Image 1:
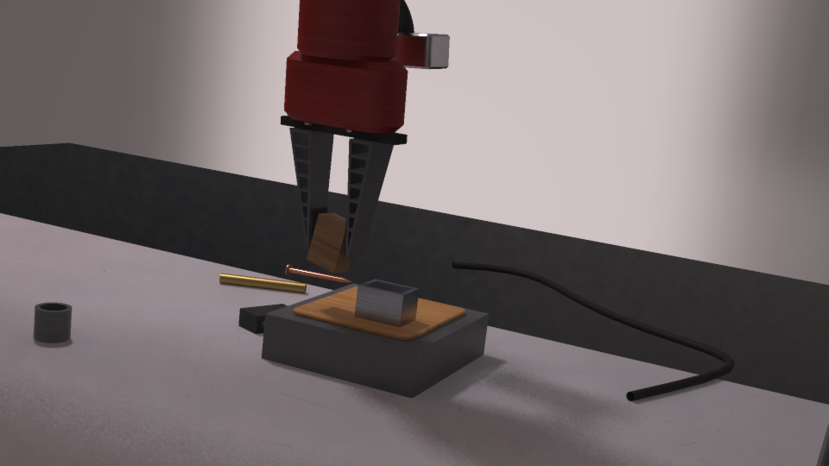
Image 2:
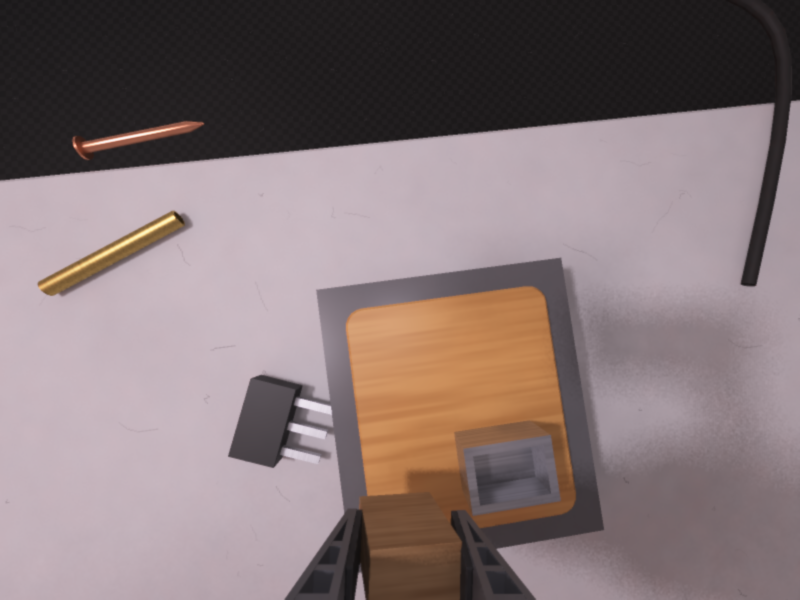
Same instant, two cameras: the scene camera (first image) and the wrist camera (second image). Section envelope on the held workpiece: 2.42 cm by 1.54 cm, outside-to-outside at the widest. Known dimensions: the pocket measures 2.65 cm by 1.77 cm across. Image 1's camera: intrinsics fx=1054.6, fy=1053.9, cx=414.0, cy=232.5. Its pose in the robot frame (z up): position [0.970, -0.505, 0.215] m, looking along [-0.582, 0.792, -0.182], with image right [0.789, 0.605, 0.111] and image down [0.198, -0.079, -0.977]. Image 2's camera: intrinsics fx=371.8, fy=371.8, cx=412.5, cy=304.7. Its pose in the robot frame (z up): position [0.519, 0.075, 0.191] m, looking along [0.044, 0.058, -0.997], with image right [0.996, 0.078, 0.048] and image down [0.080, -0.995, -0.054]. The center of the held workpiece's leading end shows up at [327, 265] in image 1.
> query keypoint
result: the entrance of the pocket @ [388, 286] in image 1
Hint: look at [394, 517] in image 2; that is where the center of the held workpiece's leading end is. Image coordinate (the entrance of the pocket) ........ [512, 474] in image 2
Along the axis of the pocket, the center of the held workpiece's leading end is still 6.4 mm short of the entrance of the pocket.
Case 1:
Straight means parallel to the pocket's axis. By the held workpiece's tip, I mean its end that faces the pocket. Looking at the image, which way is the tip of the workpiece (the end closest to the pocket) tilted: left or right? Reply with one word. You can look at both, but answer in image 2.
left

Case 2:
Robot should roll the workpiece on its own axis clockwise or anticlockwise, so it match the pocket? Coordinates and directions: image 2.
anticlockwise

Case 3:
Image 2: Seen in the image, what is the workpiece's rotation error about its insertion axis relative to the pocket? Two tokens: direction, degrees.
clockwise 10

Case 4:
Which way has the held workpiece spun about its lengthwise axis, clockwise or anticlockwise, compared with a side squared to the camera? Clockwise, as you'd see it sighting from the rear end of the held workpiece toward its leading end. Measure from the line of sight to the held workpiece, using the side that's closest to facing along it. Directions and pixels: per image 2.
clockwise

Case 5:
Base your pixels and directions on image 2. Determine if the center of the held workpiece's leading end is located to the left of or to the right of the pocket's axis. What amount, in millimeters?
left, 43.9 mm

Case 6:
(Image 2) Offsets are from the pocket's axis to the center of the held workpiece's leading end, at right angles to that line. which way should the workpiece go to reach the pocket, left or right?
right
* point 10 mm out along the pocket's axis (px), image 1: [390, 271]
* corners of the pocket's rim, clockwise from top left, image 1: [364, 285], [376, 280], [412, 288], [401, 293]
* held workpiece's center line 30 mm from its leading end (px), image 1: [338, 223]
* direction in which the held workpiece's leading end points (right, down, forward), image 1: [-0.27, 0.93, 0.25]
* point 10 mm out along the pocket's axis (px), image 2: [521, 486]
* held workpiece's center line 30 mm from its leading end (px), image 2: [414, 572]
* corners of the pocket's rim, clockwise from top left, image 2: [473, 456], [543, 444], [551, 493], [480, 505]
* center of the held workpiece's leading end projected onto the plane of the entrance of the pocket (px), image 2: [394, 508]
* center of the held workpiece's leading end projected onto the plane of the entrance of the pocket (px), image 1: [326, 275]

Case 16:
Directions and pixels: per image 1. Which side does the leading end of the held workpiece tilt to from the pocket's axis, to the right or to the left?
left

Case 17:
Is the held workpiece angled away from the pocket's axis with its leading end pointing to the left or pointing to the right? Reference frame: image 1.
left
